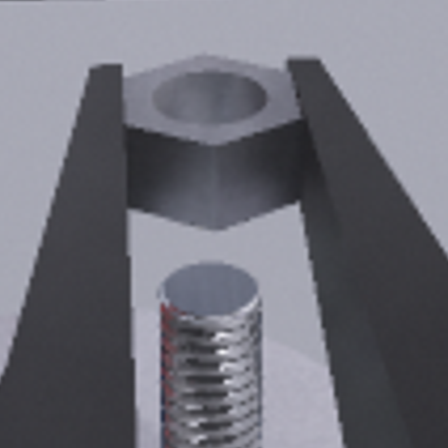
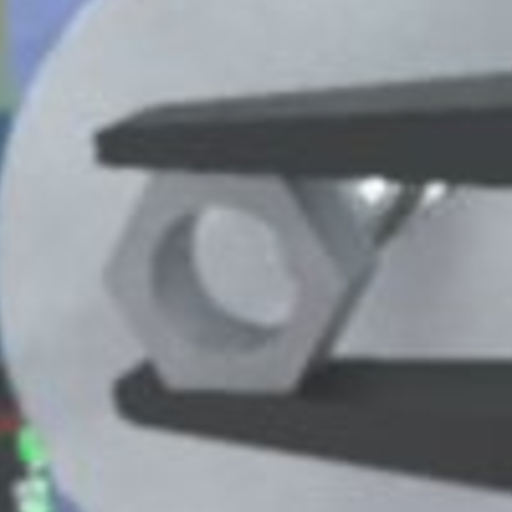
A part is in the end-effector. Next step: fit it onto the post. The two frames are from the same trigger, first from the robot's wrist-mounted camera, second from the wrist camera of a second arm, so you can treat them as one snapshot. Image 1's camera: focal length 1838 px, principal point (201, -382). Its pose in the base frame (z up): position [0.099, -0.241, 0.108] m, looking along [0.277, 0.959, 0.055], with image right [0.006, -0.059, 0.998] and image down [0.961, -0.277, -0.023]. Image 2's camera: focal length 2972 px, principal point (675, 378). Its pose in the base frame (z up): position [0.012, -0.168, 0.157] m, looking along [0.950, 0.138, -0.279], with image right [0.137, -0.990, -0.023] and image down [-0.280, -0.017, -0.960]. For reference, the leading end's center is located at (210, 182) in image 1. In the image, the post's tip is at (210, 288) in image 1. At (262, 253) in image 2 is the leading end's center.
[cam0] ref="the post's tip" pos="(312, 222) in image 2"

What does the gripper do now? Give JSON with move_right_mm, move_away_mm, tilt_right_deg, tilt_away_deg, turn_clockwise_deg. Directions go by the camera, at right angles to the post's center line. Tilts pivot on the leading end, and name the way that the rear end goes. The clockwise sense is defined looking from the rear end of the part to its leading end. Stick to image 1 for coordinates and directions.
{"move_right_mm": -0.1, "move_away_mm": -0.1, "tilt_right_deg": 0, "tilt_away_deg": 0, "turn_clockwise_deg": 0}
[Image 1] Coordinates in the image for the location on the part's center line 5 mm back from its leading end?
(210, 119)
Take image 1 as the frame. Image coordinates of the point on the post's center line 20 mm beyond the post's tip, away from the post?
(207, 39)
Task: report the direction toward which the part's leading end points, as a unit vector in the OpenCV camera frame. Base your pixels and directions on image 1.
[0.01, 0.98, 0.21]
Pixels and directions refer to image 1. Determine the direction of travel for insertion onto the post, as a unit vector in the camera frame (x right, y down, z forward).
[0.01, 0.98, 0.20]
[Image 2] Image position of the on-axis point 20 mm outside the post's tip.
(193, 304)
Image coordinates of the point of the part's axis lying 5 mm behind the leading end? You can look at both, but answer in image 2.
(233, 274)
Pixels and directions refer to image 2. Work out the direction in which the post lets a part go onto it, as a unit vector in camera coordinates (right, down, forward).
[0.22, -0.28, 0.94]
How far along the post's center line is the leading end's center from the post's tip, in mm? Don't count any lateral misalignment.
8.7 mm
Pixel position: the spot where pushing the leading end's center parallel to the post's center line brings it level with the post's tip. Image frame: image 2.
(311, 219)
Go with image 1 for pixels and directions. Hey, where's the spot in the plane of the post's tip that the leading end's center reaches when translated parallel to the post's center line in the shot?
(211, 288)
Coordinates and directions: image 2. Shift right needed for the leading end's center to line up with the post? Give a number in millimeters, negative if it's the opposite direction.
0.1
